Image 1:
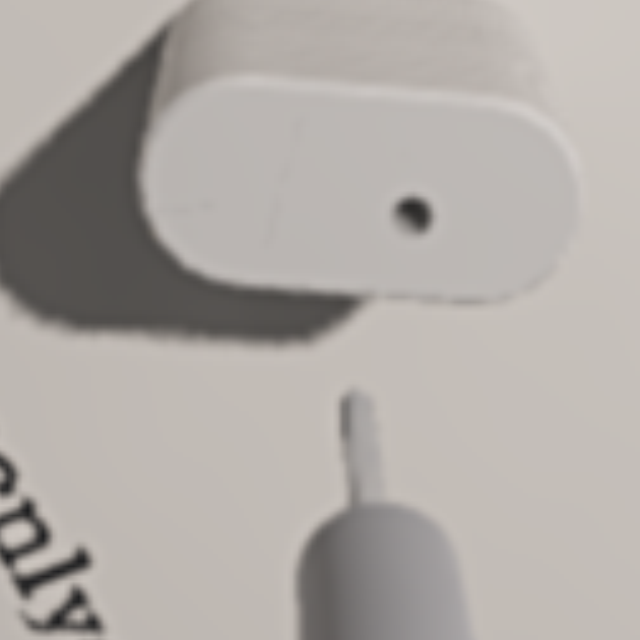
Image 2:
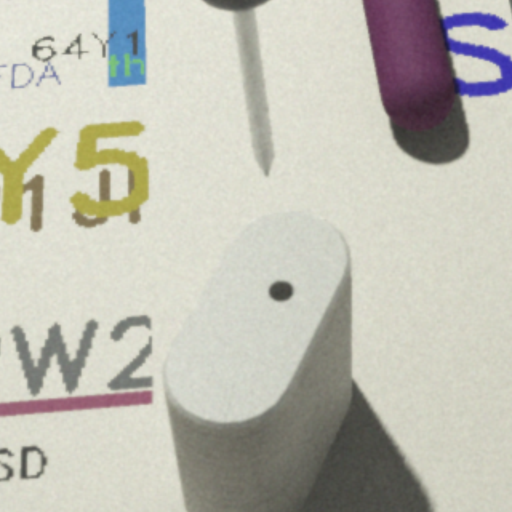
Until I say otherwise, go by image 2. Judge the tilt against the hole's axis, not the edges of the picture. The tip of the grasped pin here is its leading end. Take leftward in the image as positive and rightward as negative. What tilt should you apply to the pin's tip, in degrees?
3°
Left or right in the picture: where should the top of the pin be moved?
Right
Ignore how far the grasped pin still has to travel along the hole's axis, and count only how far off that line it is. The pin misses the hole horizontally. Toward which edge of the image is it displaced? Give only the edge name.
left
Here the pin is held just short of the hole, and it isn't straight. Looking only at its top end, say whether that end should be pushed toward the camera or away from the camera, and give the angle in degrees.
Toward the camera, 3°
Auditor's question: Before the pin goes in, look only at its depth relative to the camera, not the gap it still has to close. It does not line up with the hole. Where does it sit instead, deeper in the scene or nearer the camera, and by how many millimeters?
Nearer the camera, 6.2 mm
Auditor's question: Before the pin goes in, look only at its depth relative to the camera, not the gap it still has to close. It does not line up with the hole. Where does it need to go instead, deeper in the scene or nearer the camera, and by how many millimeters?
Deeper in the scene, 6.2 mm
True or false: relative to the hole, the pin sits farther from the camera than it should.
False
